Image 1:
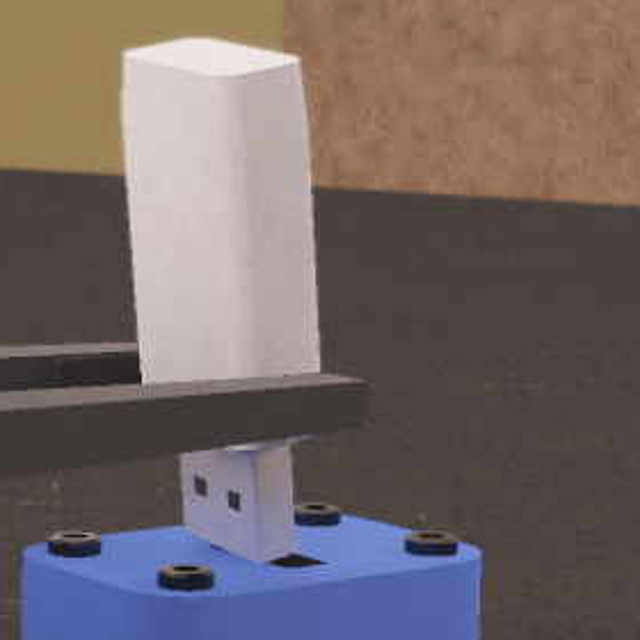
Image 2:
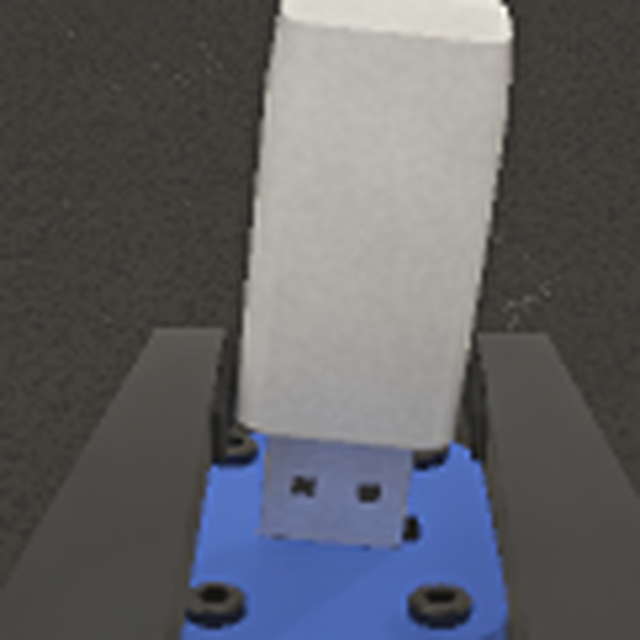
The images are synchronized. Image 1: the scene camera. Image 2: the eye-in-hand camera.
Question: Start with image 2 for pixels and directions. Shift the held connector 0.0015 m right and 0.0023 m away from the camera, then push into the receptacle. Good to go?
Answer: No. Swing the held connector's rear end 6 degrees left and 10 degrees away from the camera, pivoting on its tip. Then make that move, and guide it straight in.
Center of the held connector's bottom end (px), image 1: (239, 543)
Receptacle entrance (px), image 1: (268, 554)
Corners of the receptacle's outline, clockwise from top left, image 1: (207, 546), (248, 541), (330, 563), (288, 568)
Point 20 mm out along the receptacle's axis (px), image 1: (273, 345)
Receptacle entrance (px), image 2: (346, 527)
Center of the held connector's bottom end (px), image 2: (329, 528)
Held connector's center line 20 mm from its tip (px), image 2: (356, 326)
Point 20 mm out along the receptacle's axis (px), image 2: (349, 308)
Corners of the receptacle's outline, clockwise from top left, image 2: (274, 514), (418, 515), (421, 541), (273, 540)
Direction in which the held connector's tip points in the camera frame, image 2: [-0.11, 0.90, 0.43]
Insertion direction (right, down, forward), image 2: [-0.01, 0.96, 0.27]
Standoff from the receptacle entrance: 0.0011 m
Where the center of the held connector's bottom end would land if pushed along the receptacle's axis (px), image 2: (329, 539)
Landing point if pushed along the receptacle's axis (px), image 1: (239, 554)
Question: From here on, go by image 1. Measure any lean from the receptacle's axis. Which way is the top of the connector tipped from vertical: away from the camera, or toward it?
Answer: toward
